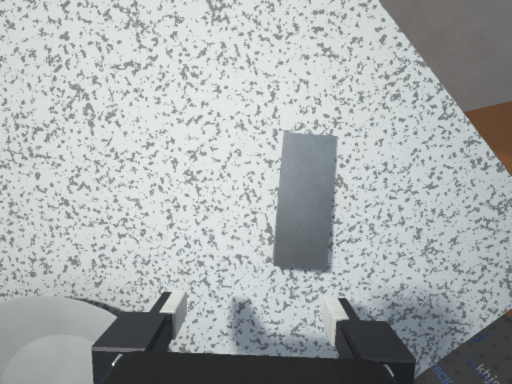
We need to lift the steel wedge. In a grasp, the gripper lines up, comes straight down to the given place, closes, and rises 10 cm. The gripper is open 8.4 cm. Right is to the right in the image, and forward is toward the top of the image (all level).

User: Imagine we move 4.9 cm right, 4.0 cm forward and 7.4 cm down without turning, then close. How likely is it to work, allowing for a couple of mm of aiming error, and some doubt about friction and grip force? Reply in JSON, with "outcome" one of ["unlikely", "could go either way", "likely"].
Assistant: {"outcome": "could go either way"}

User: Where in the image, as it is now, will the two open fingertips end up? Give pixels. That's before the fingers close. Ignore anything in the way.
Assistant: [264, 214] and [359, 217]

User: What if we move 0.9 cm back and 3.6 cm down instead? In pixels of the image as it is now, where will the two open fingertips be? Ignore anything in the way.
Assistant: [200, 288] and [310, 292]

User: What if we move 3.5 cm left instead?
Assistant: [131, 302] and [265, 307]

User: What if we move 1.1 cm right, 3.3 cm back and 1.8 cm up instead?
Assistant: [199, 375] and [347, 380]

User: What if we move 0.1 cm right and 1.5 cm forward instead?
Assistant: [187, 280] and [323, 285]

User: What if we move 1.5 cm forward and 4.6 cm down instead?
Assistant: [202, 253] and [308, 256]
